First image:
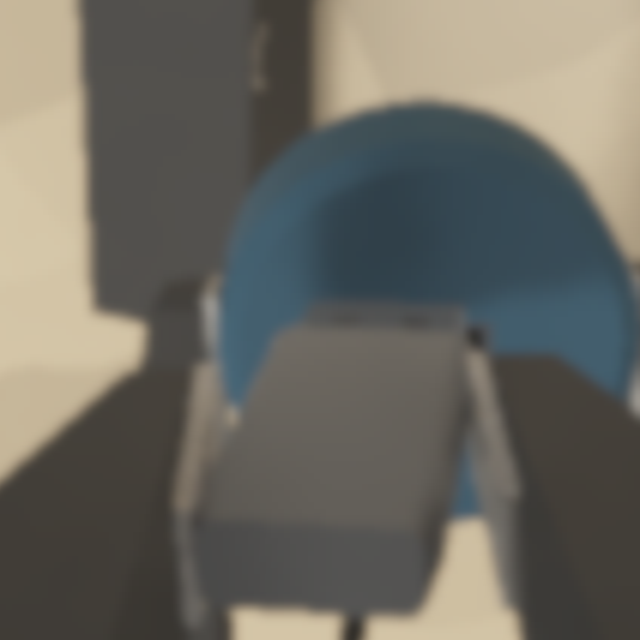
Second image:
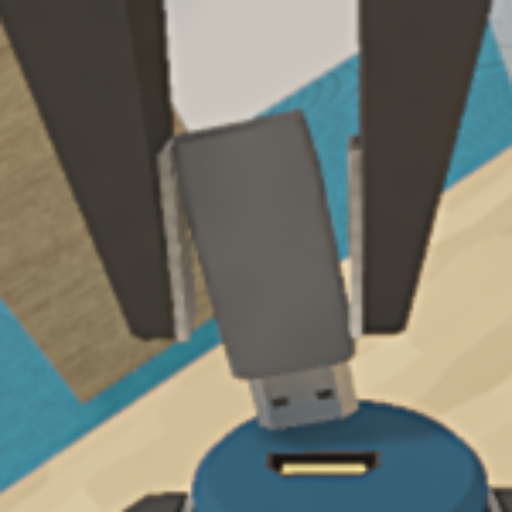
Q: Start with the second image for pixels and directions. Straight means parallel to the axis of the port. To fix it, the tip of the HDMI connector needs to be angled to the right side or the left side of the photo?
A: It needs to be angled to the left side.
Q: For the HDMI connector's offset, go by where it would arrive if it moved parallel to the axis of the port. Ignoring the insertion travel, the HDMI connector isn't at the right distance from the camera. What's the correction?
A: Bring it closer to the camera.
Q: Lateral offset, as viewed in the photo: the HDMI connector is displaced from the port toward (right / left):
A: Left
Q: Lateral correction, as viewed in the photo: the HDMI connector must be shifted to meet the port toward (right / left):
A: Right
